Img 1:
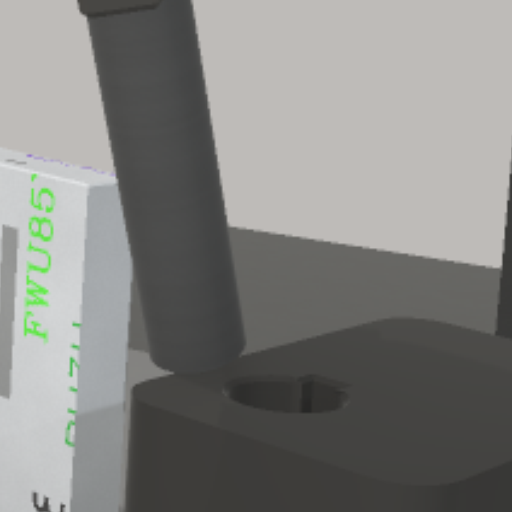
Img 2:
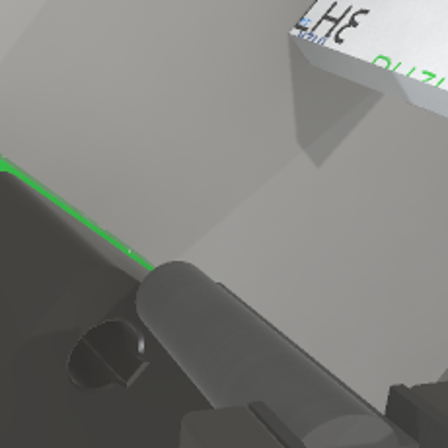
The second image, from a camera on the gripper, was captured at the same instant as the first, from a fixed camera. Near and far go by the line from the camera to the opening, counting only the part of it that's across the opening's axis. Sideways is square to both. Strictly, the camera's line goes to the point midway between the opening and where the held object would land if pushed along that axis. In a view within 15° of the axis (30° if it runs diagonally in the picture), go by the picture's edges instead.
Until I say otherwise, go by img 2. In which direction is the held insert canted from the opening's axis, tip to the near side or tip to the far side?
Far side

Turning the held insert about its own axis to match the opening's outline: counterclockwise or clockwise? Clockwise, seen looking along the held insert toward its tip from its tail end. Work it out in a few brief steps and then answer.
Across its tip, its midline runs from (129, 302) to (213, 292)
Matched to the opening, that would run from (140, 273) to (202, 319)
So it's rolled about 40° counterclockwise
So: Clockwise
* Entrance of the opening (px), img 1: (285, 393)
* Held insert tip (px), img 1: (197, 346)
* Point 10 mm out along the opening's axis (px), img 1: (290, 335)
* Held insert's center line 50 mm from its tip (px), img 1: (152, 86)
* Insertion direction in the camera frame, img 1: [-0.06, 0.99, 0.15]
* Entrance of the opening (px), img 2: (105, 357)
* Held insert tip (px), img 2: (171, 297)
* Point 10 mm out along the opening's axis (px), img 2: (126, 378)
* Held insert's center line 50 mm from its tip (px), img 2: (258, 383)
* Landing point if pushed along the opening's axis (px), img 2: (164, 291)
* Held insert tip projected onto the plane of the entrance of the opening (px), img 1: (196, 363)

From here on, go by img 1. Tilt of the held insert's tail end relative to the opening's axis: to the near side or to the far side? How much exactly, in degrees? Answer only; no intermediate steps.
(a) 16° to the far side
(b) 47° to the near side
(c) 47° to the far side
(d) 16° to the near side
d

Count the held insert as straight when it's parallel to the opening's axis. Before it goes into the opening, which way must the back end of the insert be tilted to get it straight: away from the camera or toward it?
The back end must be tilted 16° away from the camera.

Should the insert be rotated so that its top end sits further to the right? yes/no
yes

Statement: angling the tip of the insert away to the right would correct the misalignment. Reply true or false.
false
